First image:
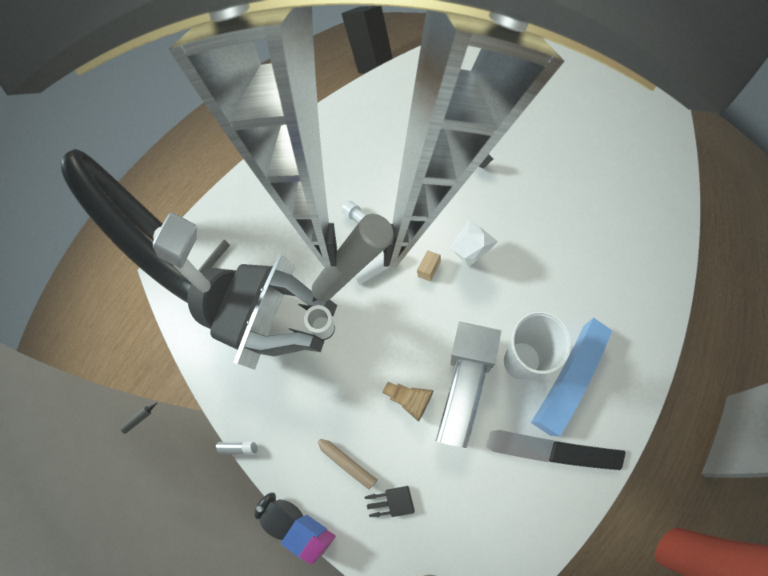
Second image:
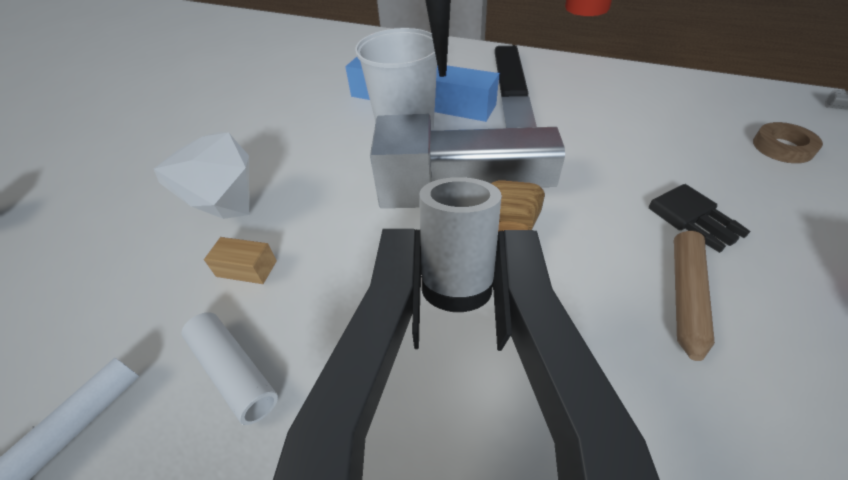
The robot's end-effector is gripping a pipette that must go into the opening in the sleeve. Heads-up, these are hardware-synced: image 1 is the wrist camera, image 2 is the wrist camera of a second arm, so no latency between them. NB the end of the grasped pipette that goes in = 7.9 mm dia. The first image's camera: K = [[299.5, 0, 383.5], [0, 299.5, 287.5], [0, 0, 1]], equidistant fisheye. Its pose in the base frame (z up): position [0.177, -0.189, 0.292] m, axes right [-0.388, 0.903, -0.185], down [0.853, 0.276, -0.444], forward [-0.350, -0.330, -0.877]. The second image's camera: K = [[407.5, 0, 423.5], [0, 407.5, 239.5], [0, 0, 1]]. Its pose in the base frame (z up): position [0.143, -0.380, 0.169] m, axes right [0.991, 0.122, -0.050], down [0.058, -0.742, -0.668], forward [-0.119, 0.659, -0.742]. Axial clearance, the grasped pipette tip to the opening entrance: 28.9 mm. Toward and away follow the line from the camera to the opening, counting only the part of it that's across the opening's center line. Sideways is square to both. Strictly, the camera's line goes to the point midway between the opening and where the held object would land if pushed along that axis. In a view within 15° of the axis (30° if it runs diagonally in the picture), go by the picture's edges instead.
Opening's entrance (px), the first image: [317, 318]
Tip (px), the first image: [313, 300]
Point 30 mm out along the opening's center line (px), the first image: [311, 307]
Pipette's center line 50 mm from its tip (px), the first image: [334, 276]
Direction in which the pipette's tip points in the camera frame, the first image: [-0.43, 0.28, 0.86]
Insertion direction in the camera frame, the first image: [-0.08, 0.35, 0.93]
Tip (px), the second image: [442, 76]
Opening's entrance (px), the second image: [460, 193]
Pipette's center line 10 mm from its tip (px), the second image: [439, 27]
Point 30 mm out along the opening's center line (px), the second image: [464, 70]
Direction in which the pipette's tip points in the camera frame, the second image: [0.07, 0.98, 0.19]
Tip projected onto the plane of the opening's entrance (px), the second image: [441, 195]
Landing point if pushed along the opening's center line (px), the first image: [318, 312]
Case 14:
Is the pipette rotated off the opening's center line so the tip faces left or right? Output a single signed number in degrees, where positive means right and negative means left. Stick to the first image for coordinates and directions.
-17.1
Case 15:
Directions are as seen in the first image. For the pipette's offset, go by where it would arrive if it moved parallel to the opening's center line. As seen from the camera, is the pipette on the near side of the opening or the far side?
far
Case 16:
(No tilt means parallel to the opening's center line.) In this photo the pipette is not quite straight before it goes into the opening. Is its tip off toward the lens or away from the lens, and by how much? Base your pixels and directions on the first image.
Away from the lens, 12.5°
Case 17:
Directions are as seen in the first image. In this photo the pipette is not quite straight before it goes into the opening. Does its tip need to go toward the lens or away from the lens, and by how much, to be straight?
Toward the lens, 12.5°
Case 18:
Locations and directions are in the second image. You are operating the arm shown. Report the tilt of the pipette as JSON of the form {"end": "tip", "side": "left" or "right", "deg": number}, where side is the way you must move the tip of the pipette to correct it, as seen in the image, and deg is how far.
{"end": "tip", "side": "left", "deg": 4.8}
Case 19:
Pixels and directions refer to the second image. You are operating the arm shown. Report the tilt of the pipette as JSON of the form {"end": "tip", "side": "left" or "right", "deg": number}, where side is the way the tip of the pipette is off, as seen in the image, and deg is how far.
{"end": "tip", "side": "right", "deg": 4.8}
